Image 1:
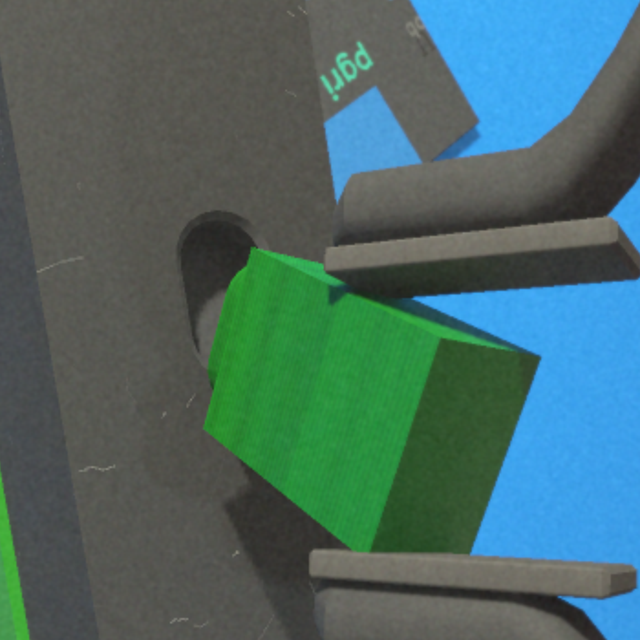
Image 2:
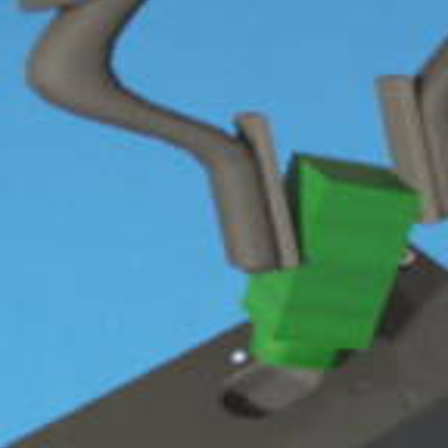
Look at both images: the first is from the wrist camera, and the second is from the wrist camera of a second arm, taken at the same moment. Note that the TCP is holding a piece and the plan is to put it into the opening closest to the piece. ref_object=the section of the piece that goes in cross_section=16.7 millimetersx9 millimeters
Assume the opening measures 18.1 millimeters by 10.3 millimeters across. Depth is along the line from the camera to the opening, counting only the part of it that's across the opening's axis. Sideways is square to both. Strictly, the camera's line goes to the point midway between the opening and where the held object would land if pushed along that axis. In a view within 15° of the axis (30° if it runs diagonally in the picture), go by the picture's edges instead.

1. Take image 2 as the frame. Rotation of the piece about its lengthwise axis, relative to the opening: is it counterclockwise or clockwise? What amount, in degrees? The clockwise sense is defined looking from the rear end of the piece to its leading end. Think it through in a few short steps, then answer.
Across its leading end, its midline runs from (253, 354) to (329, 359)
Matched to the opening, that would run from (259, 359) to (323, 354)
So it's rolled about 13° clockwise
Answer: Clockwise, 13 degrees
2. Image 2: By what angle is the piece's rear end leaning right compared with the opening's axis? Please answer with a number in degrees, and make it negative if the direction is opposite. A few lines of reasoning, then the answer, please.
Leading end at (292, 356)
30 mm back along its center line: (349, 200)
If it were straight, that would be at (291, 218)
The difference has a component of 59.0 px right
At about 6.09 px/mm, that's 59.0 / 6.09 = 9.7 mm
Its rear end leans asin(9.7 / 30) = 19° that way, so its leading end points left
Answer: 19
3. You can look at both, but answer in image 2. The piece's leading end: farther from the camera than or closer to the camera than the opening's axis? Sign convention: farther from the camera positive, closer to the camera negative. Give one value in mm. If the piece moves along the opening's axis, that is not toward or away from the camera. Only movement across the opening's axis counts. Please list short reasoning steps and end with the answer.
Image 2: leading end at (292, 356), opening at (270, 384)
Image 1: leading end at (250, 331), opening at (231, 296)
Let g be the gap along the axis, d the offset away from image 2's camera, and s the offset to the right in image 2
s ≈ 3.8 mm
In image 2 it looks 4.6 mm out along the axis: 0.73 g + 0.68 d - 0.01 s = 4.6
In image 1 it looks 4.3 mm across the axis (down is positive): 0.82 d + 0.58 s = 4.3
Solving: g = 4.0 mm, d = 2.6 mm
Answer: 2.6
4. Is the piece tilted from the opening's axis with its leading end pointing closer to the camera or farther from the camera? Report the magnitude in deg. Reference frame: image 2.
Closer, 19 degrees
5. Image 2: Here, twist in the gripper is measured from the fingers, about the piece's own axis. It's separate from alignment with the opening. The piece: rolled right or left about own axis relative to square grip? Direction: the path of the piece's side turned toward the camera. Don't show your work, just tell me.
Right
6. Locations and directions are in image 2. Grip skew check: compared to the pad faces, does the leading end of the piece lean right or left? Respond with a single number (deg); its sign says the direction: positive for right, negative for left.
-25
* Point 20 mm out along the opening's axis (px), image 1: (319, 260)
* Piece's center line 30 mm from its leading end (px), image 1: (419, 434)
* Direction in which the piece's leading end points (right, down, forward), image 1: [-0.60, -0.39, 0.70]
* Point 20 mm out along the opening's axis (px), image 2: (269, 295)
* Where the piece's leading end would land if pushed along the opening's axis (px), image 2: (292, 373)
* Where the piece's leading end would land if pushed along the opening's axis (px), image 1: (235, 336)
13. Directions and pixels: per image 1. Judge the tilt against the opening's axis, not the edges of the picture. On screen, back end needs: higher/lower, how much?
Higher, 26°
